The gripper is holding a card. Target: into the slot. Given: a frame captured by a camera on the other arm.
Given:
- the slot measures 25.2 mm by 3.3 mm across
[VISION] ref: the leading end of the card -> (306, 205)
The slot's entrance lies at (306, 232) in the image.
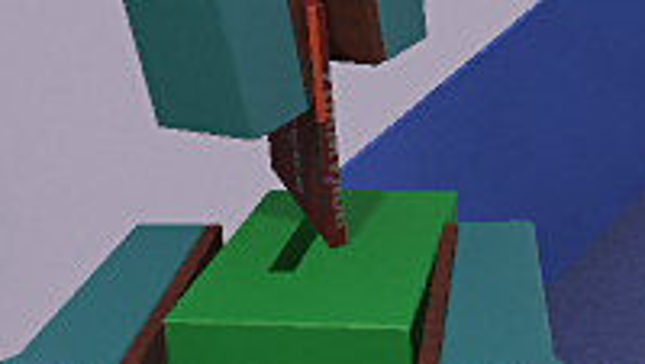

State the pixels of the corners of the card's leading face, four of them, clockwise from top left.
(271, 169), (286, 166), (346, 245), (330, 250)
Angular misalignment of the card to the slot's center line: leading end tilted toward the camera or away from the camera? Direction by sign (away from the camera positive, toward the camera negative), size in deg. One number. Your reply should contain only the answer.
9.8
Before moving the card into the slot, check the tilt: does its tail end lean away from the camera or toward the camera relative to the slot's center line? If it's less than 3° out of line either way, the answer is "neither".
Toward
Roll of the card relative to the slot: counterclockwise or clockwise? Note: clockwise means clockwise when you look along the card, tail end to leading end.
Counterclockwise
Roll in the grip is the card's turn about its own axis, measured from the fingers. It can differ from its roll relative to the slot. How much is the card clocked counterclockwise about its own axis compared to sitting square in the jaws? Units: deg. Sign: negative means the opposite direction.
-31.7
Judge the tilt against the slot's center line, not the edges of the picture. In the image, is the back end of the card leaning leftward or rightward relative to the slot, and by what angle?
Leftward, 2.6°
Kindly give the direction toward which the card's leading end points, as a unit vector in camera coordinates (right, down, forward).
[0.05, 0.94, 0.34]
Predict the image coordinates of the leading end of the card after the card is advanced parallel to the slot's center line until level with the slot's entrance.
(307, 219)
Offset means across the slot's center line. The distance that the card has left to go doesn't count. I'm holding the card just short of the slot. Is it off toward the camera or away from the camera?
It's off away from the camera.
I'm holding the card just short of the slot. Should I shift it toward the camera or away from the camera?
I should shift it toward the camera.
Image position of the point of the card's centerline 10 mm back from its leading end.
(299, 137)
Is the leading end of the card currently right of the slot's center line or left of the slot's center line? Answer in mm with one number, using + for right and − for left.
0
